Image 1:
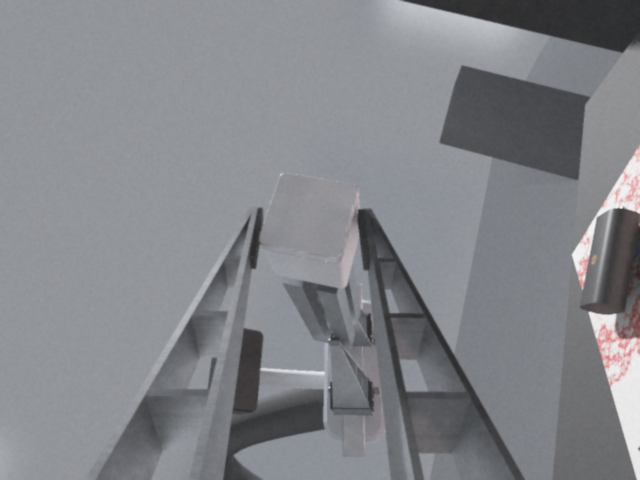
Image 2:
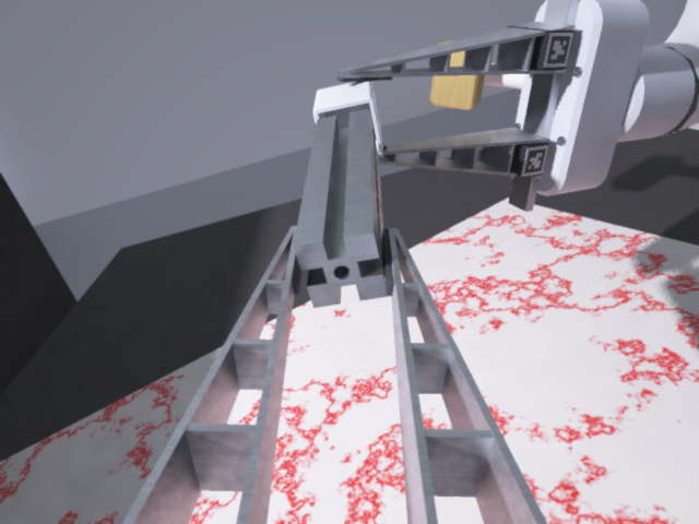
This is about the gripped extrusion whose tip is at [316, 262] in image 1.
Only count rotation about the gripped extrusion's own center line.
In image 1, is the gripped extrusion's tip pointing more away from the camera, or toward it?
toward
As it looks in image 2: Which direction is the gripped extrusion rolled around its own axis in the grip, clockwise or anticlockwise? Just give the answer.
anticlockwise
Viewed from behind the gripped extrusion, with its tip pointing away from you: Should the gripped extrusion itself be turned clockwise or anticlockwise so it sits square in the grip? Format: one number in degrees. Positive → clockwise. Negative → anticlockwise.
14
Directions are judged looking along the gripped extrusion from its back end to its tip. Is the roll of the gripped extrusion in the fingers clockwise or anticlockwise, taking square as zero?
anticlockwise
